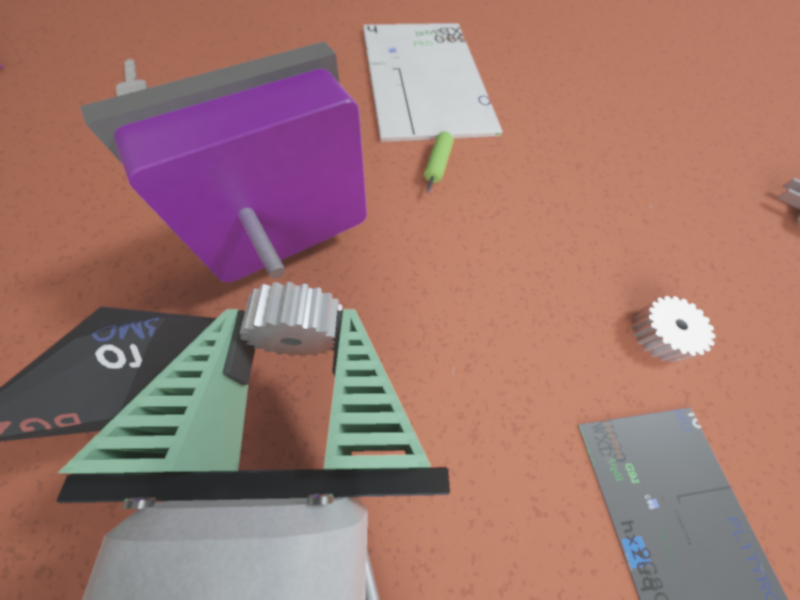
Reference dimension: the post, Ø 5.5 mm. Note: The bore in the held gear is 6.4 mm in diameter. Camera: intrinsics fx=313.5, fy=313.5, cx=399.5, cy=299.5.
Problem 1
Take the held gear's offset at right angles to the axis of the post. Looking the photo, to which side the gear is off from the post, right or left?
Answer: Right
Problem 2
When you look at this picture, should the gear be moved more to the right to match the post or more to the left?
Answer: left
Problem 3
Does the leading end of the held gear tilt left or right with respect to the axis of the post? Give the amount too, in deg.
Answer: Right, 31 degrees
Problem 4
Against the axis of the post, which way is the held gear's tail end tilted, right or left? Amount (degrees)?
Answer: Left, 31 degrees
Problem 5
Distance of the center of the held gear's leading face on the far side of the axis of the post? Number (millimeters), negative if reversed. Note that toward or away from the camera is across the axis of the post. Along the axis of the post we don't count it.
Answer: 0
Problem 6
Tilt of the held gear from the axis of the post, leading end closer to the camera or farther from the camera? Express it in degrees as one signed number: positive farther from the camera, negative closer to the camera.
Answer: 2
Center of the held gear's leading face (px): [297, 305]
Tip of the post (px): [277, 273]
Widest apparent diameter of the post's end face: 17 px
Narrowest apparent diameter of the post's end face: 9 px
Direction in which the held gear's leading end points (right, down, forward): [-0.02, -0.88, 0.48]
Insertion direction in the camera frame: [-0.53, -0.77, 0.35]
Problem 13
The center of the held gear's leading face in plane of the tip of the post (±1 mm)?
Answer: No
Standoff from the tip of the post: 15 mm
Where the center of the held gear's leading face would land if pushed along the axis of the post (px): [279, 271]
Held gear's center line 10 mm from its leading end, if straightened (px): [310, 329]
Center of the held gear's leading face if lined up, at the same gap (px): [295, 306]
